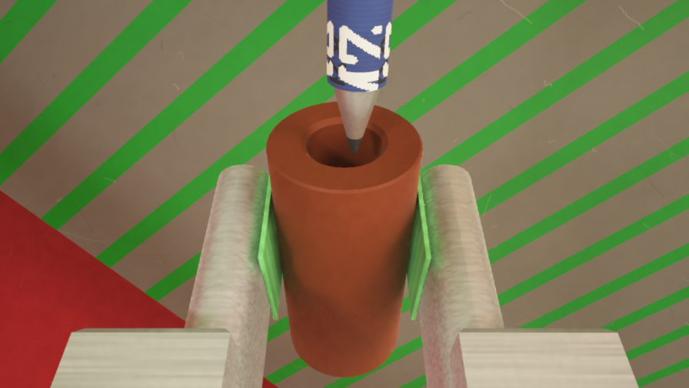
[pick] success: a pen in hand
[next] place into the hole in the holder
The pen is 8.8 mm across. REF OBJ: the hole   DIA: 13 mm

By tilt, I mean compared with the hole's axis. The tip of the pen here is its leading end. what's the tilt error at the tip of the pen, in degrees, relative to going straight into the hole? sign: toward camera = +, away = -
+5°
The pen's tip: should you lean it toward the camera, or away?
away
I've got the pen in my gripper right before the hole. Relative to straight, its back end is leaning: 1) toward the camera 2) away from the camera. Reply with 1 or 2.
2
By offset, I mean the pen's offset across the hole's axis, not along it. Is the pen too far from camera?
No
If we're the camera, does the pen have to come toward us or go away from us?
away from us
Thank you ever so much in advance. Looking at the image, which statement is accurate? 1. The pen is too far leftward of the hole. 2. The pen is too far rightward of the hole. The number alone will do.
2
